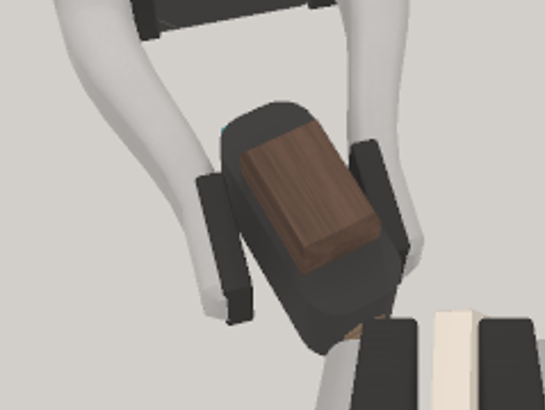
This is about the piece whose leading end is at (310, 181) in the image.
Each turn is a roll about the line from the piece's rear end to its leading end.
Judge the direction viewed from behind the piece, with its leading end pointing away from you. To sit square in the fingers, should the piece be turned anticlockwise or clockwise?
Anticlockwise
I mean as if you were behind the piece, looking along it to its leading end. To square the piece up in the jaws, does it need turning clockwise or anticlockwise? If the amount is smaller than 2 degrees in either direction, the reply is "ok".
Anticlockwise
